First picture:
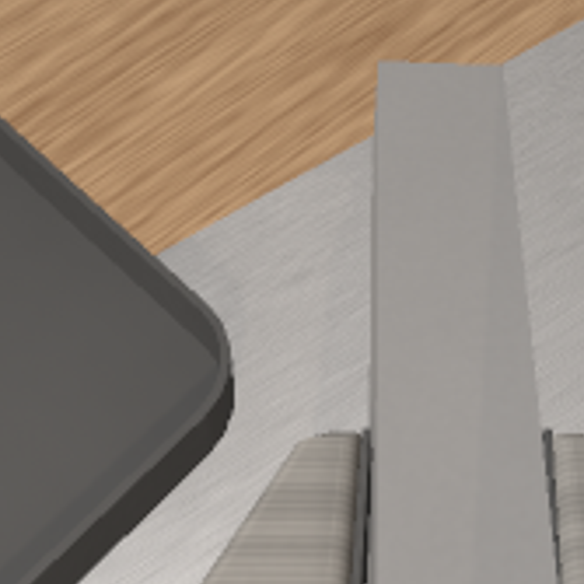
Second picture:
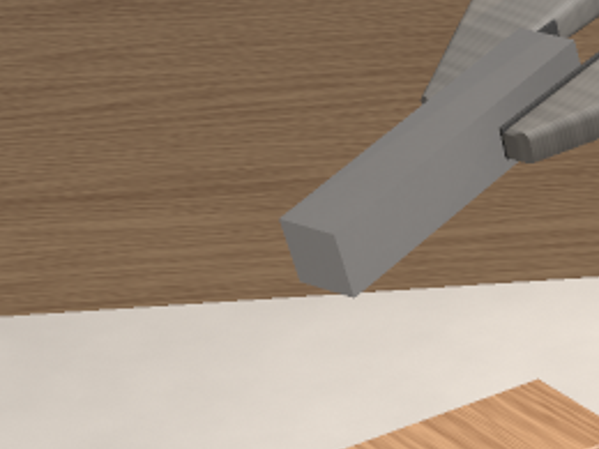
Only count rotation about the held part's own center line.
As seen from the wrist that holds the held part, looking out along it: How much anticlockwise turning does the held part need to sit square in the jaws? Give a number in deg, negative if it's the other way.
4
